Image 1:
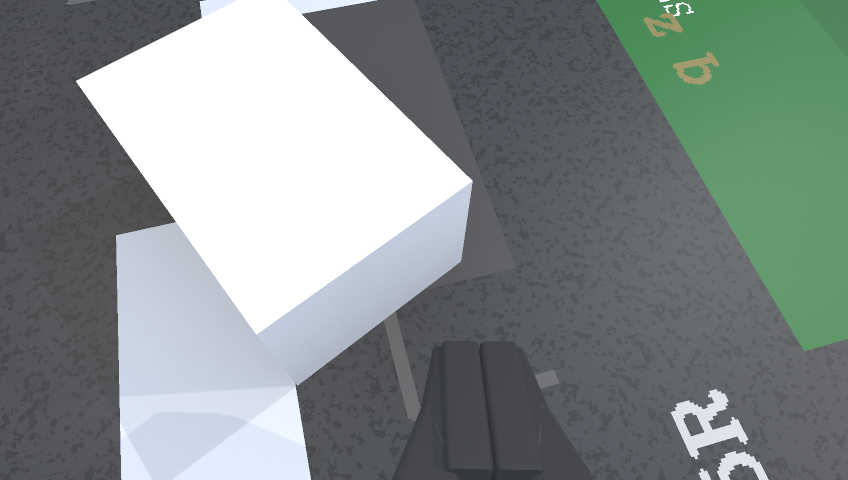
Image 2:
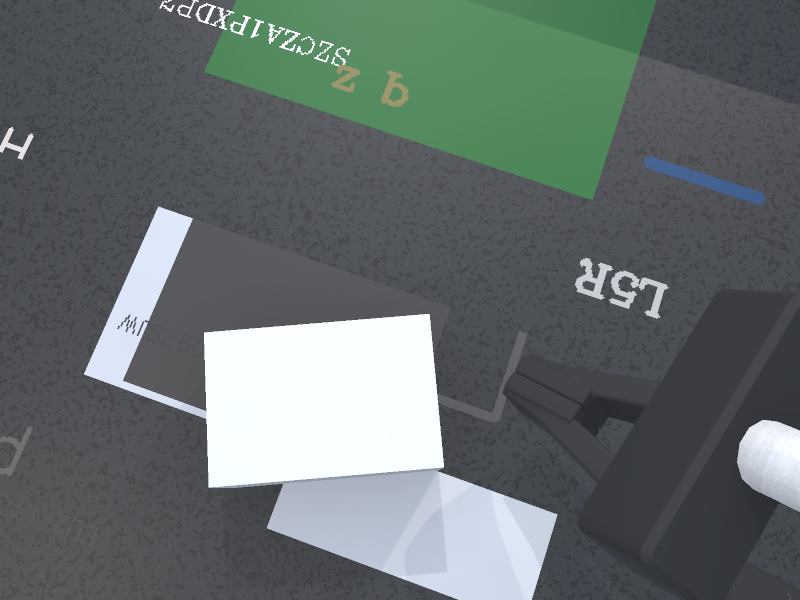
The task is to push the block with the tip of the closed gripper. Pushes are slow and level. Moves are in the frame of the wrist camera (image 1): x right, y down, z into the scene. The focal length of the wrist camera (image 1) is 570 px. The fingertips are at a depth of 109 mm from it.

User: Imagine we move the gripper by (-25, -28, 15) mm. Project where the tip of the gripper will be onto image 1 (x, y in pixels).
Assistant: (352, 238)

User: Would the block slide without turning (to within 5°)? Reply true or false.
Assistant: true

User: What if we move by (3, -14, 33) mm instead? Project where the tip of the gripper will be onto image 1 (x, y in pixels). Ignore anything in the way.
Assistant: (477, 295)

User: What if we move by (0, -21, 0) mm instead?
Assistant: (476, 275)

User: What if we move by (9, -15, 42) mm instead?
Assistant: (493, 286)

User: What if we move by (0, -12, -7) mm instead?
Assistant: (479, 326)
